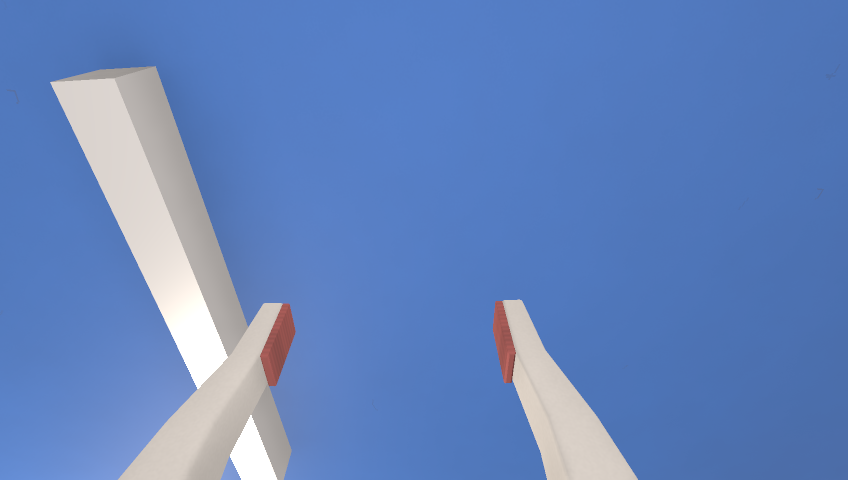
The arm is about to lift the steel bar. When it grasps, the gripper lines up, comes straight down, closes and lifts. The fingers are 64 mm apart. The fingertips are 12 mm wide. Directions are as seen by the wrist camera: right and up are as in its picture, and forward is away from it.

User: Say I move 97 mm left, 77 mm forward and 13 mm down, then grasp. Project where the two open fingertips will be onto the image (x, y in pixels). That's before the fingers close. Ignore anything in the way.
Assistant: [146, 314] and [274, 313]

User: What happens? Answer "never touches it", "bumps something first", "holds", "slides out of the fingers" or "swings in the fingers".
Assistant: holds

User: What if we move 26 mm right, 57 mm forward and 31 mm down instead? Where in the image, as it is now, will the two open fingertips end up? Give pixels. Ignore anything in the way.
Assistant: [388, 363] and [529, 361]

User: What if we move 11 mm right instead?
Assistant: [328, 317] and [528, 314]

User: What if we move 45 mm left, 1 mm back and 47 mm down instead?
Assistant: [152, 465] and [353, 462]

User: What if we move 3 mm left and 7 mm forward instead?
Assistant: [289, 313] and [480, 311]

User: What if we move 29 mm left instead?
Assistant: [202, 317] and [403, 314]

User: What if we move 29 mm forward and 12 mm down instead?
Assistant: [316, 333] and [481, 331]

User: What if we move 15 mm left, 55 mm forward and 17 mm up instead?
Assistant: [297, 256] and [439, 255]

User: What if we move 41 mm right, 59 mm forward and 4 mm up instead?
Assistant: [421, 284] and [560, 282]
